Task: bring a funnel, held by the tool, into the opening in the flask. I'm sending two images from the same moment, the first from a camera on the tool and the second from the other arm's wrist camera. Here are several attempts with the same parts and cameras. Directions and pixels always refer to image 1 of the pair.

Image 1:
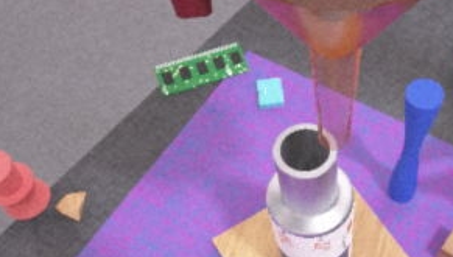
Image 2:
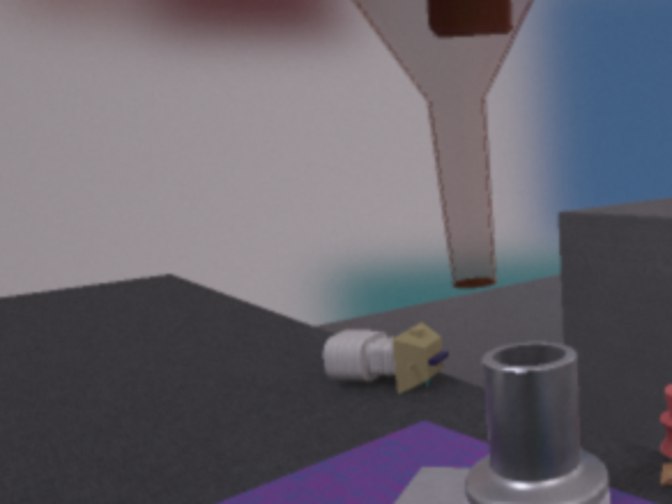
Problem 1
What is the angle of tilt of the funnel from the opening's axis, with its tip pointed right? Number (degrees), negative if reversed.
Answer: -1
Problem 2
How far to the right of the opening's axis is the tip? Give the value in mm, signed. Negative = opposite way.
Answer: +12.0
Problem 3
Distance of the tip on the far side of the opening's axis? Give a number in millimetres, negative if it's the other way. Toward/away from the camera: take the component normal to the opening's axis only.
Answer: -11.6

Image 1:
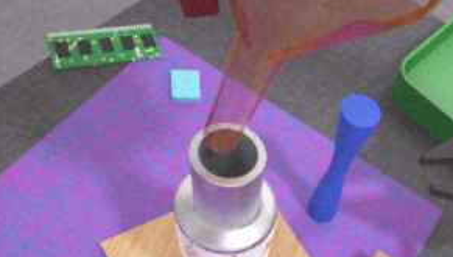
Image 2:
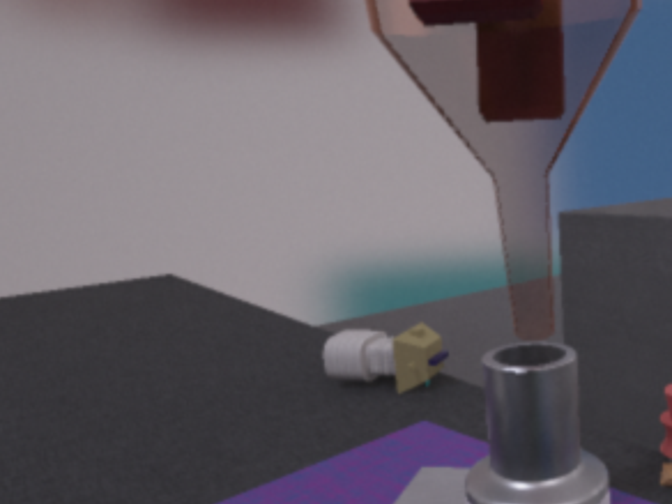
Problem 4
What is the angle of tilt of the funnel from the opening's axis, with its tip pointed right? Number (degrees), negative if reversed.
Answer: -15
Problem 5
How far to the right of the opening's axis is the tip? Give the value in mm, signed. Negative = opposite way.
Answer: -3.3
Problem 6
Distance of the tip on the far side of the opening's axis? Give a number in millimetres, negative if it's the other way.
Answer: +1.3

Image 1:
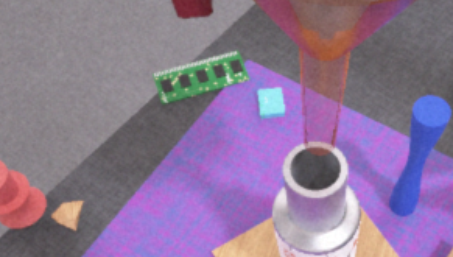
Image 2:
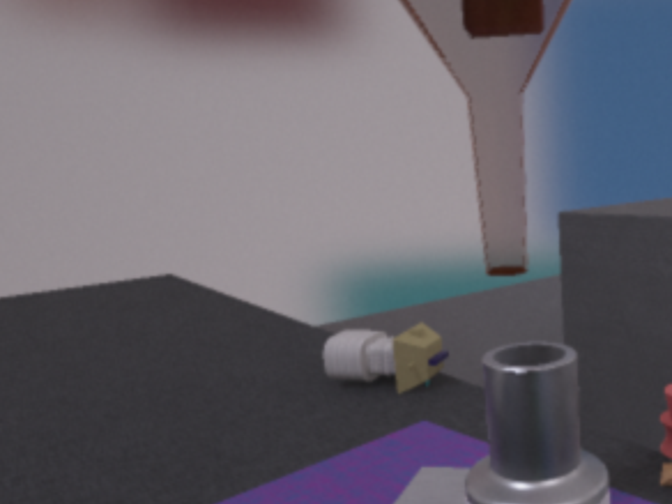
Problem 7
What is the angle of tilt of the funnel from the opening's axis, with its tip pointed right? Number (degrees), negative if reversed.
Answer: -2
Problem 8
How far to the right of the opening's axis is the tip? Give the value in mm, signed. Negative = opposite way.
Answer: +1.9
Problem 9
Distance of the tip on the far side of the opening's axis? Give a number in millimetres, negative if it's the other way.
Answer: -4.7
